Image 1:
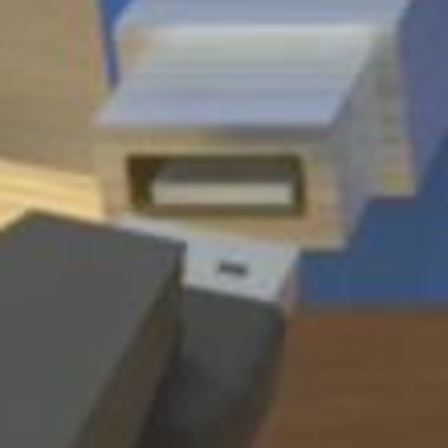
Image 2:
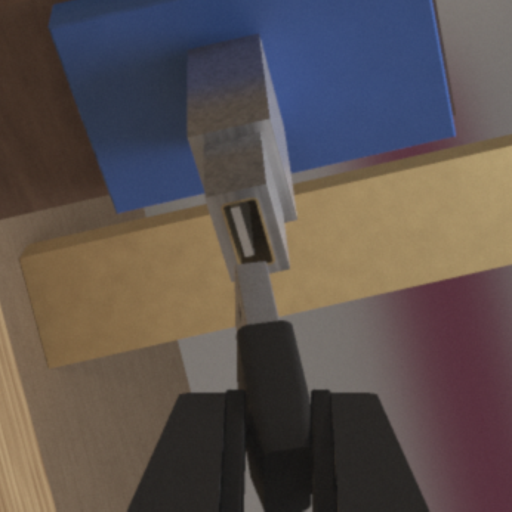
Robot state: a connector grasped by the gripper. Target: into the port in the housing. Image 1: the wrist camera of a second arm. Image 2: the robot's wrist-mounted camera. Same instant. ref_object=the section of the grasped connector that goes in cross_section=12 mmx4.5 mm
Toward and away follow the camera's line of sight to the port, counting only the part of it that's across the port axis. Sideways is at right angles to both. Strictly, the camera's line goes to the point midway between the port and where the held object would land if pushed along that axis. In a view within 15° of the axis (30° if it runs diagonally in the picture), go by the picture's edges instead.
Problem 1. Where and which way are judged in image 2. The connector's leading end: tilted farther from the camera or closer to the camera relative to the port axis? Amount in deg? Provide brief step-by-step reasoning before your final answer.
If it were straight, the connector would be seen about 44° from end-on
It's seen about 46° from end-on
Its tail end leans 46 - 44 = 2° farther from the camera, so its leading end points closer to the camera
Answer: 2° closer
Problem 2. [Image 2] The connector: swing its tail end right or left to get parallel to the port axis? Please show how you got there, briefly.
Leading end at [250, 293]
20 mm back along its center line: [274, 411]
If it were straight, that would be at [259, 409]
The difference has a component of 14.1 px right
At about 8.03 px/mm, that's 14.1 / 8.03 = 1.8 mm
Its tail end leans asin(1.8 / 20) = 5° that way, so its leading end points left
Answer: Left
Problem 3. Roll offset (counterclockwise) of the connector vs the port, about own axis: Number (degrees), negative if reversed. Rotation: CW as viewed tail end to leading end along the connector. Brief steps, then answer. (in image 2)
Across its leading end, its midline runs from [234, 295] to [266, 291]
Matched to the port, that would run from [235, 298] to [265, 289]
So it's rolled about 12° clockwise
Answer: -12
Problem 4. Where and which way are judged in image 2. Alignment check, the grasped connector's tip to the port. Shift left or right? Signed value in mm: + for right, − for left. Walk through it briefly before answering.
Leading end at [250, 293], port at [248, 234]
Gap along the axis ≈ 10.0 mm
Pushed straight in, it lands at [246, 245]
Its miss has a component of 2.8 px left
Scale that way ≈ 6.7 px/mm
Offset = 2.8 / 6.7 = 0.4 mm
Answer: 0.4
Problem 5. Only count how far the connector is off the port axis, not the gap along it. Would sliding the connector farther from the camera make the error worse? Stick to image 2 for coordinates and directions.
Yes
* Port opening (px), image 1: [216, 186]
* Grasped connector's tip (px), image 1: [207, 261]
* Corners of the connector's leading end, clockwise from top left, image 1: [121, 212], [302, 246], [293, 310], [114, 276]
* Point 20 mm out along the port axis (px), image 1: [133, 320]
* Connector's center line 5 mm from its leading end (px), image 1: [190, 290]
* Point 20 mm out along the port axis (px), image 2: [257, 335]
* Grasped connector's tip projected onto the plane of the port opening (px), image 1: [246, 196]
